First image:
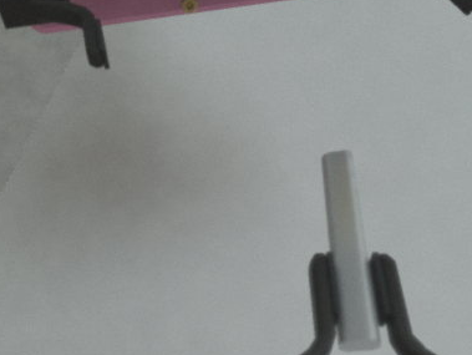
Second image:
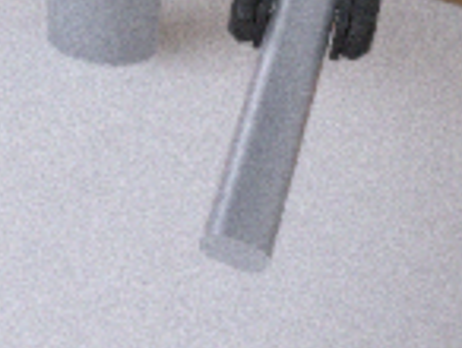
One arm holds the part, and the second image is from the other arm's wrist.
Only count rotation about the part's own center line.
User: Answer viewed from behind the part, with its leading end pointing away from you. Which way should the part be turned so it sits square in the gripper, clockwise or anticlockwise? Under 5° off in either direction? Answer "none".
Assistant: clockwise
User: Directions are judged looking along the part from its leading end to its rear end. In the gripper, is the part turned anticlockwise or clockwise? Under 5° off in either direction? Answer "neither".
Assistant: clockwise
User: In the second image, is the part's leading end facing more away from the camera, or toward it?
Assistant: toward
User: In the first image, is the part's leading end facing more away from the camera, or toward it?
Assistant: away
